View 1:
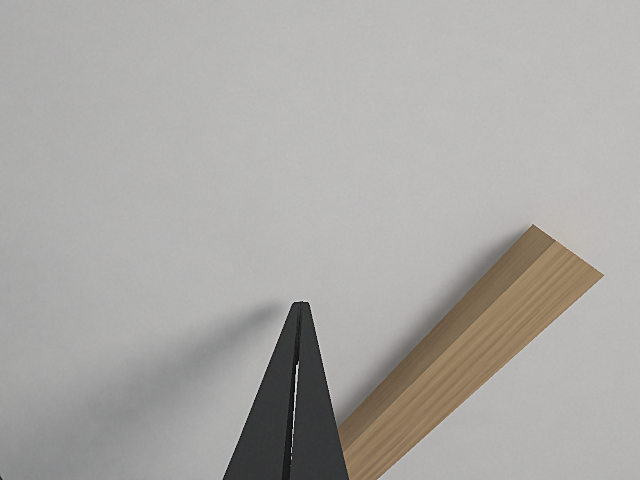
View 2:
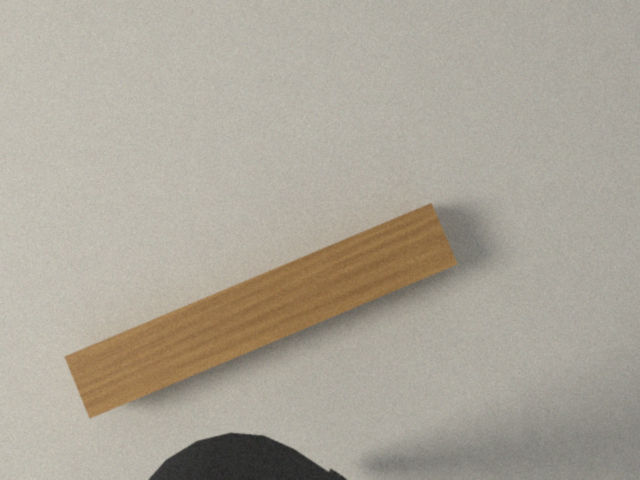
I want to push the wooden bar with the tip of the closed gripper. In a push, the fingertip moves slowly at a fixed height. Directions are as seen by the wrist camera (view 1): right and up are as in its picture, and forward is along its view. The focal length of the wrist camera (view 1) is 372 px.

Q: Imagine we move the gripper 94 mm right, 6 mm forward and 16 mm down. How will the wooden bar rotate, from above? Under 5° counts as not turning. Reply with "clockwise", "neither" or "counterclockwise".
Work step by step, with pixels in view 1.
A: The push goes from [301, 305] to [525, 341].
In view 1, it goes mostly right.
The center of mass is at [436, 375]. Projected to the push's height, it's at [438, 379].
The push's line passes above the center of mass.
Pushing right, above the center of mass, turns it clockwise.
Answer: clockwise

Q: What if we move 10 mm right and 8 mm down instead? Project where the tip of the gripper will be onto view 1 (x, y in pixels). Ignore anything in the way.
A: [326, 325]

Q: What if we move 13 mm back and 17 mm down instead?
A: [299, 357]
